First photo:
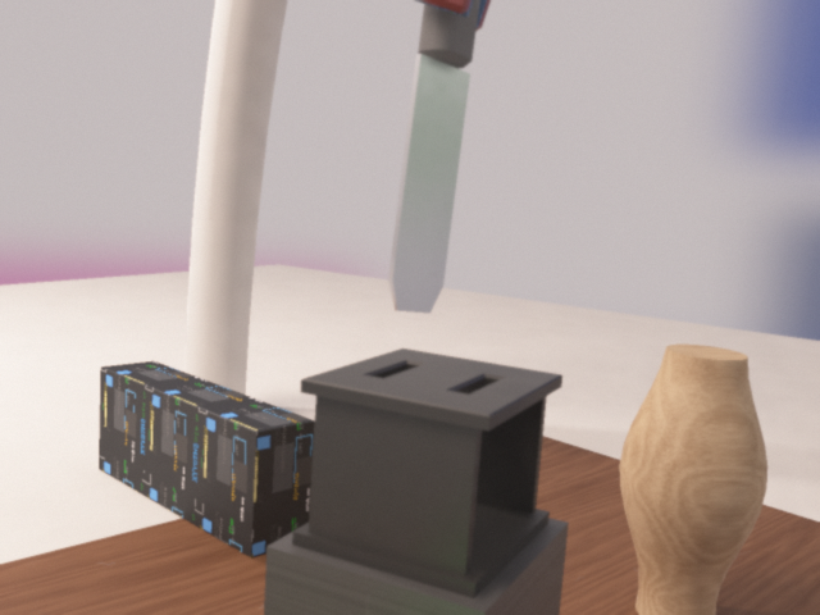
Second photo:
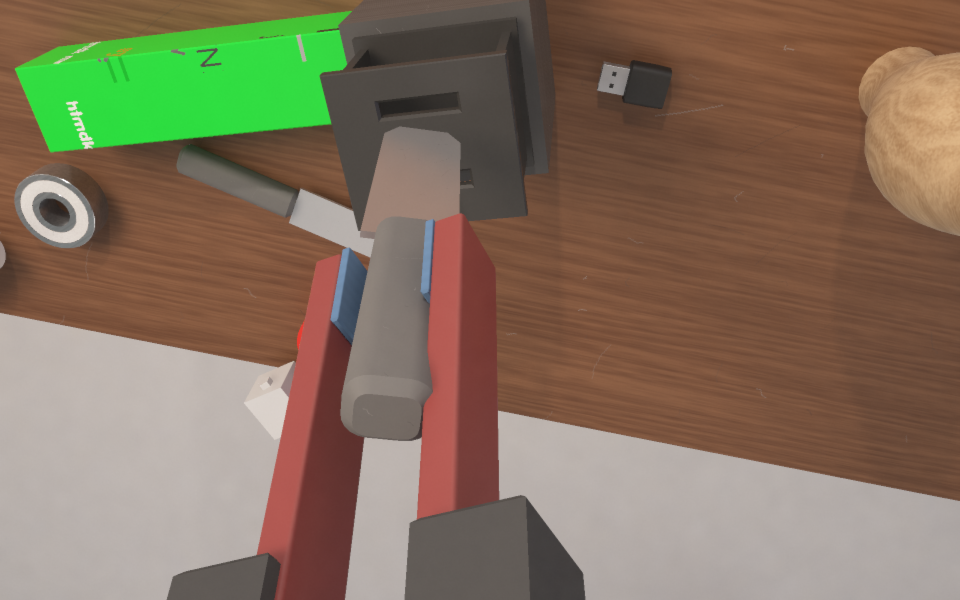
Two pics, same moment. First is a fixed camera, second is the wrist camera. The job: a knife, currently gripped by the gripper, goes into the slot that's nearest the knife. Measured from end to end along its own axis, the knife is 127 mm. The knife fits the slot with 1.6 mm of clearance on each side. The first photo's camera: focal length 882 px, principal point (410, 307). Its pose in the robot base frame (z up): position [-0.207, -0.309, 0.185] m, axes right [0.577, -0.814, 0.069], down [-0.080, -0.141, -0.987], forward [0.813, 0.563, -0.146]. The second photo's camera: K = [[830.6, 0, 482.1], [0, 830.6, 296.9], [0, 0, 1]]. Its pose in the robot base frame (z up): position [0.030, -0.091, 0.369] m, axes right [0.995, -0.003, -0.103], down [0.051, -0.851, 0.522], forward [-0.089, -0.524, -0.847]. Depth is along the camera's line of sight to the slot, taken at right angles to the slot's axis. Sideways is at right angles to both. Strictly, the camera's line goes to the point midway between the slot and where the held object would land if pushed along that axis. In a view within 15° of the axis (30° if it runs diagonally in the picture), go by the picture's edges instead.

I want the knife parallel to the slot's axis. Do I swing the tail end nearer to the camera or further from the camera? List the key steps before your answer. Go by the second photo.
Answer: If it were straight, the knife would be seen about 23° from end-on
It's seen about 20° from end-on
Its tail end leans 23 - 20 = 3° nearer to the camera, so its tip points further from the camera
Answer: Further
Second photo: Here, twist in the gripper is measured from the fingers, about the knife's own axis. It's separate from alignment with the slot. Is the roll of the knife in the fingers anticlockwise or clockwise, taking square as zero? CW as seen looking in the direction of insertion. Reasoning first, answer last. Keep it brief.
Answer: Across its tip, its midline runs from (399, 127) to (447, 134)
Square in the fingers, that would run from (401, 140) to (445, 121)
So it's rolled about 31° clockwise
Answer: Clockwise
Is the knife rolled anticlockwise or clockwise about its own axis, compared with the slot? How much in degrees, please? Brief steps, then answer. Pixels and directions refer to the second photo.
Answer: Across its tip, its midline runs from (399, 127) to (447, 134)
Matched to the slot, that would run from (399, 134) to (447, 127)
So it's rolled about 17° clockwise
Answer: Clockwise, 17°
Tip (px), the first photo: (412, 312)
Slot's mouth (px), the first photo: (395, 368)
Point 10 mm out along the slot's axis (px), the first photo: (398, 332)
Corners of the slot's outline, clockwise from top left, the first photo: (366, 374), (407, 360), (422, 363), (382, 377)
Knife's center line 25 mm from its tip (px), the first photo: (424, 221)
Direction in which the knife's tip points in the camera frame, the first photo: [-0.12, 0.99, 0.04]
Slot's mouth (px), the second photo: (418, 107)
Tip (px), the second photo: (423, 130)
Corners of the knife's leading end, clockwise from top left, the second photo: (399, 126), (447, 132), (447, 135), (399, 129)
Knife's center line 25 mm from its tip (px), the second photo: (419, 164)
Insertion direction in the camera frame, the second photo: [0.10, -0.52, 0.85]
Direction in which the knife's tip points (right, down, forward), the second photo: [-0.02, -0.51, 0.86]
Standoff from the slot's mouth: 15.6 mm
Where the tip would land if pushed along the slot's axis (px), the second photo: (432, 112)
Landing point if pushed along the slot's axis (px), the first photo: (409, 367)
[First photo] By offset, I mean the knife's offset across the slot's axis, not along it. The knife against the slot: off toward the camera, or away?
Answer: away
